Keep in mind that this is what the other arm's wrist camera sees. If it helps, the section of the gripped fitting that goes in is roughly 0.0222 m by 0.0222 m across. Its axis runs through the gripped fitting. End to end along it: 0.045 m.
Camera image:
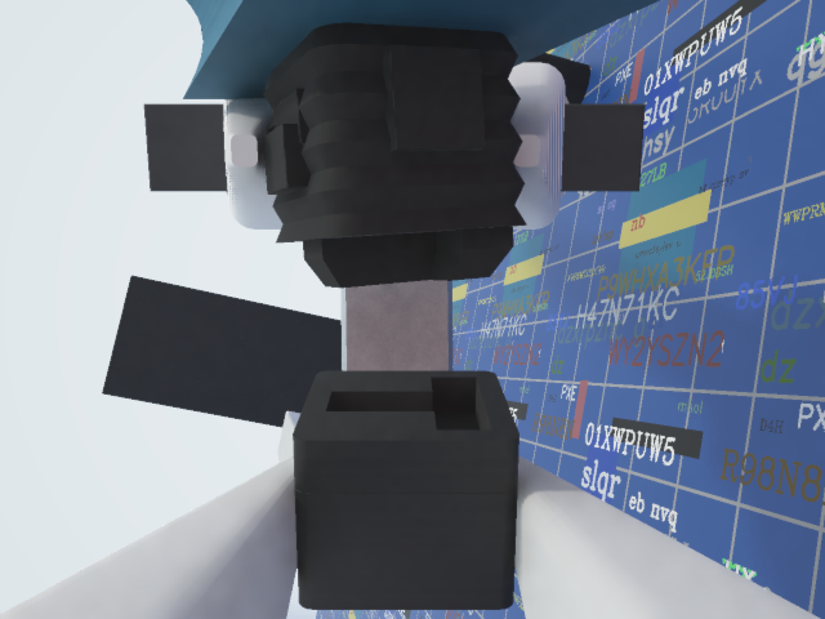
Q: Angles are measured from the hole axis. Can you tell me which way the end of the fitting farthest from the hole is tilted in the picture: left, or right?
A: Left
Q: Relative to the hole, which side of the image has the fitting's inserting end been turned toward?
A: Right
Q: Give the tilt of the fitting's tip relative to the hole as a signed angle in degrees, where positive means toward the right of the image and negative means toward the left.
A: +4°
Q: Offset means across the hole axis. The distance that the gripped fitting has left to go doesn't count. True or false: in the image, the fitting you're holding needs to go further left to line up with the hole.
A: False
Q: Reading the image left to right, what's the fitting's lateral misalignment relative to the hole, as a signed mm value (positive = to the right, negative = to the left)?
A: -1 mm
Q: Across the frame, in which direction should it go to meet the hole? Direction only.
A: right
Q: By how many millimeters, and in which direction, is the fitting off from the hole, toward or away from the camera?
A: 7 mm toward the camera
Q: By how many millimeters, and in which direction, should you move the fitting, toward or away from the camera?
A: 7 mm away from the camera
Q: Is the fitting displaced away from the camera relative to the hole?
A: No
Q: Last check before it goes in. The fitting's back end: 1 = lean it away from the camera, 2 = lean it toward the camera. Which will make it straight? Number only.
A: 2
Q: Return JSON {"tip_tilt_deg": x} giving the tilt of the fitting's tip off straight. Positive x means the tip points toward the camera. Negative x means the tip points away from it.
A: {"tip_tilt_deg": 7}
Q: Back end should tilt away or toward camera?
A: toward
